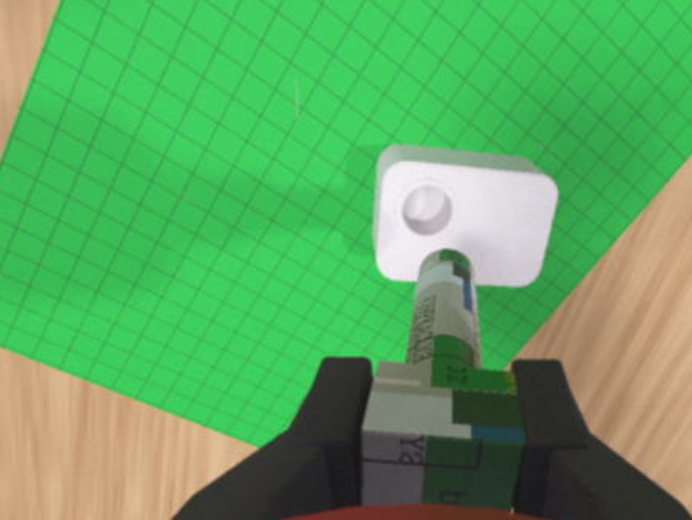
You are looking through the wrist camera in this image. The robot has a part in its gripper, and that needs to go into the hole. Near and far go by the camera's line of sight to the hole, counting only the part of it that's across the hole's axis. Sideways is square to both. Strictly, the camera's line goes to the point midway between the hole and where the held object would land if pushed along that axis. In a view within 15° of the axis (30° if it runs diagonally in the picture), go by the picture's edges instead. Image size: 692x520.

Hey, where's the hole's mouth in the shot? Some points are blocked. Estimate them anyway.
(427, 212)
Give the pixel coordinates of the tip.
(446, 275)
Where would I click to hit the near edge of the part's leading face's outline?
(436, 250)
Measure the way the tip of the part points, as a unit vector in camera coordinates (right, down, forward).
[0.02, -0.51, 0.86]
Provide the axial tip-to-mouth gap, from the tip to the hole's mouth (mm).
48.8
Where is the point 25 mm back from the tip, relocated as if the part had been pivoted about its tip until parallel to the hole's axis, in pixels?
(459, 307)
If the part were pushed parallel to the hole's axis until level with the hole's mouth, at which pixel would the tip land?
(427, 228)
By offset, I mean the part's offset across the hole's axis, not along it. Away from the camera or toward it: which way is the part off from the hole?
away
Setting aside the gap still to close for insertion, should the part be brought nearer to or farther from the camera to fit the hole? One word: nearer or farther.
nearer
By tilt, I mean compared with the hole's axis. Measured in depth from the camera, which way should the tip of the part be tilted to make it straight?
Toward the camera
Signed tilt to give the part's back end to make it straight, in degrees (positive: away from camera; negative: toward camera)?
+5.4°
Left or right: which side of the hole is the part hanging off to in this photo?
left
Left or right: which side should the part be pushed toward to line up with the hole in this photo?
right
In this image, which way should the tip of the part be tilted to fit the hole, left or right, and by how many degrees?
Left, 9.2 degrees
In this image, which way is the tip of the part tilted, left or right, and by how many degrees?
Right, 9.2 degrees
